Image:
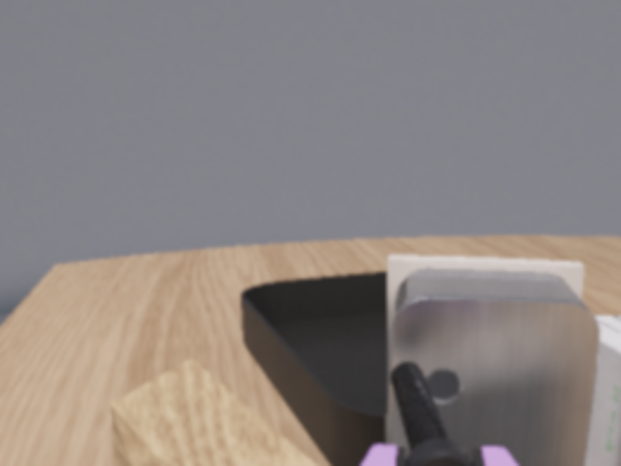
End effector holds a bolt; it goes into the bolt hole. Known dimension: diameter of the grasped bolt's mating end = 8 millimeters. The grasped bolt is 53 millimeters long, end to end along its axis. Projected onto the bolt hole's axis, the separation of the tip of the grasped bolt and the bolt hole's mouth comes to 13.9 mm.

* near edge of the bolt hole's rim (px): (443, 370)
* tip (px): (406, 376)
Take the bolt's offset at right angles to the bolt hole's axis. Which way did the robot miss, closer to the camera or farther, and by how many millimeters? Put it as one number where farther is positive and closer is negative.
-8.1 mm
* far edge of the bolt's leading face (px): (407, 390)
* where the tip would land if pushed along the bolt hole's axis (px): (407, 357)
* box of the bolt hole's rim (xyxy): [426, 370, 460, 401]
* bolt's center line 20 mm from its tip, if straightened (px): (405, 408)
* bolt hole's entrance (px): (443, 385)
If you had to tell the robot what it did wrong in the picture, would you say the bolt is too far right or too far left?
I'd say it's too far left.
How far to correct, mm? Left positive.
-9.1 mm
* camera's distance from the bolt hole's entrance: 19.1 cm
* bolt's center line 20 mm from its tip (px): (417, 409)
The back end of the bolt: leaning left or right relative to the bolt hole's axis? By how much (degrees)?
8° right
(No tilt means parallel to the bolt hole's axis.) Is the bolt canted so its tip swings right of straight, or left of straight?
Left
